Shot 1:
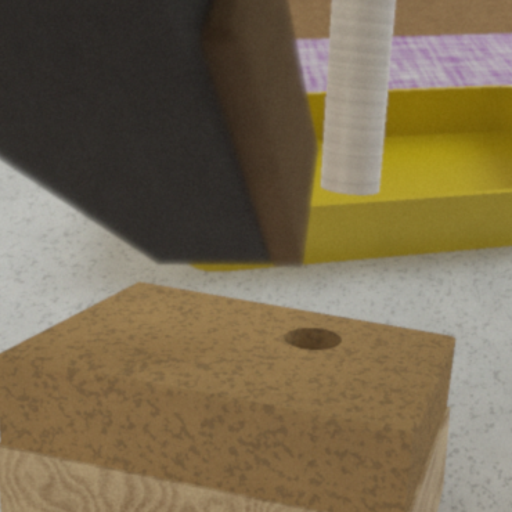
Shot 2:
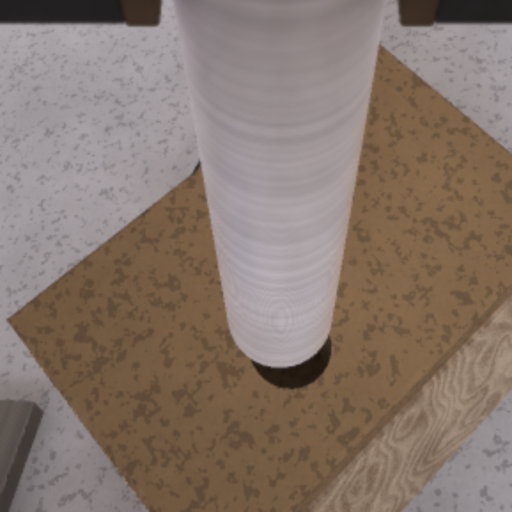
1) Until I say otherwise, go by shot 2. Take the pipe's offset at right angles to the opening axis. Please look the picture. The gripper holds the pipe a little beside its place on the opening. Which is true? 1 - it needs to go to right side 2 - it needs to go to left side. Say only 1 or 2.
1

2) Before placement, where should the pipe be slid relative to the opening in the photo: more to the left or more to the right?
It should be slid more to the right.

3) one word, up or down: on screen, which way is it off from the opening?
down
